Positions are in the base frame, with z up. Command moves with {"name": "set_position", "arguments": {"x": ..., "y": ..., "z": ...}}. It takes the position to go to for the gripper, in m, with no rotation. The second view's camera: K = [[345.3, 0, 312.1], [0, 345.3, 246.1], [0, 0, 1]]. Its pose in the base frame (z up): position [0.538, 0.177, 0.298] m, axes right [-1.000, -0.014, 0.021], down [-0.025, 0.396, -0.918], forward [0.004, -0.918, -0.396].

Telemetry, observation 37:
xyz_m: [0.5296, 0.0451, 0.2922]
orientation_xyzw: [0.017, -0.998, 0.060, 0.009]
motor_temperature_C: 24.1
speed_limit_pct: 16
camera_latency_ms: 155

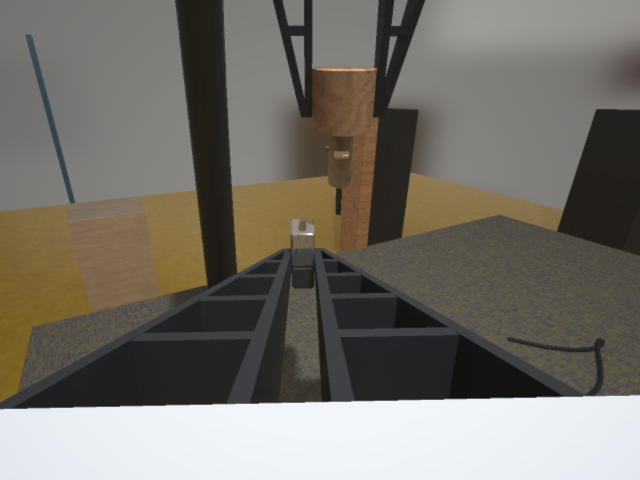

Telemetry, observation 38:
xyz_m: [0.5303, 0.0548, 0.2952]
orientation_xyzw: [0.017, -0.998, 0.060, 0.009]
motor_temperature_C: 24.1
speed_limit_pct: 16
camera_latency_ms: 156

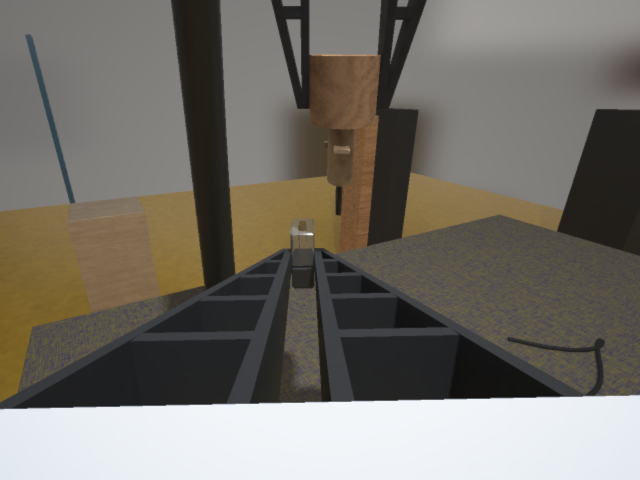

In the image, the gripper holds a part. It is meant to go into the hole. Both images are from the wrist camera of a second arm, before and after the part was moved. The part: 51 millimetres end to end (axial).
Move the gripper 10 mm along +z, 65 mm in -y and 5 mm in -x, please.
{"name": "set_position", "arguments": {"x": 0.5253, "y": -0.0102, "z": 0.3052}}

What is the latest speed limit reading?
16%

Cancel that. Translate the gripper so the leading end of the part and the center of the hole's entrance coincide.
{"name": "set_position", "arguments": {"x": 0.5439, "y": 0.0521, "z": 0.2871}}

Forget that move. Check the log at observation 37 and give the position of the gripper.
[0.5296, 0.0451, 0.2922]
